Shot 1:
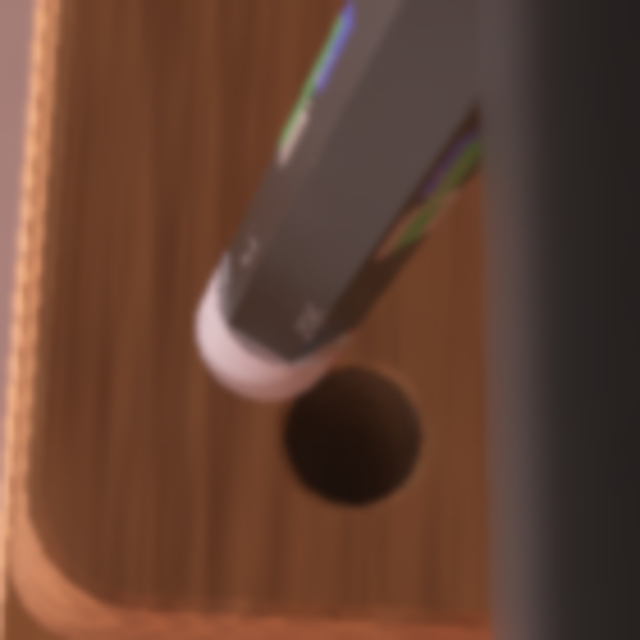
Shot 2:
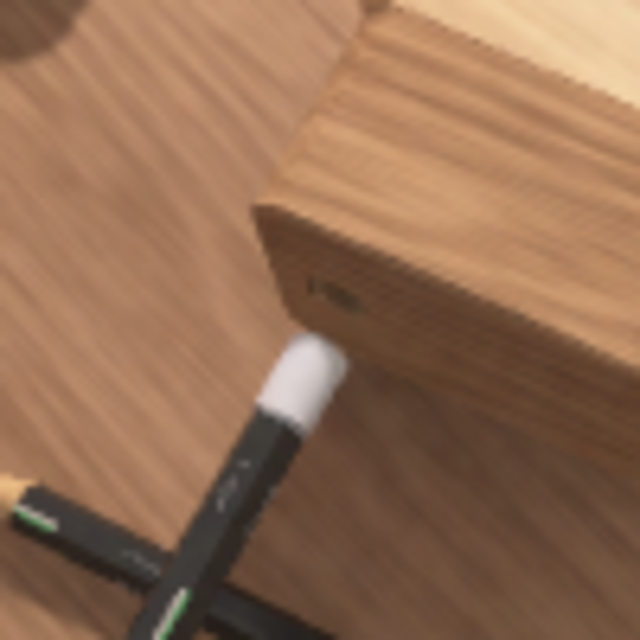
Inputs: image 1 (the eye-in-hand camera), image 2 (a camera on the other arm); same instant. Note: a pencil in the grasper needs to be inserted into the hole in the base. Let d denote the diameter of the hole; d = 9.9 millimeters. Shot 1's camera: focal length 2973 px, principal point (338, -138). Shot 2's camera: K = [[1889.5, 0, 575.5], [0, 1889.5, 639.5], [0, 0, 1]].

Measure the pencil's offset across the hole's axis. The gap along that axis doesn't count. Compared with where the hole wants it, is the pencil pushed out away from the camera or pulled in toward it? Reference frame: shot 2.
Pulled in
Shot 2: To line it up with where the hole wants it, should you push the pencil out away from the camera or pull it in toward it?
Push out
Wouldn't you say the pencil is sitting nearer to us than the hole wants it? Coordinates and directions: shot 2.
Yes
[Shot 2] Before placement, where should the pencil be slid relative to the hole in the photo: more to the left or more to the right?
It should be slid more to the left.
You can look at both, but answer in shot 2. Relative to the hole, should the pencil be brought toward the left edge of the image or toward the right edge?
It should be brought toward the left edge.
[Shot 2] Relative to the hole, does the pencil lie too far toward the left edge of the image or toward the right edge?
It lies too far toward the right edge.
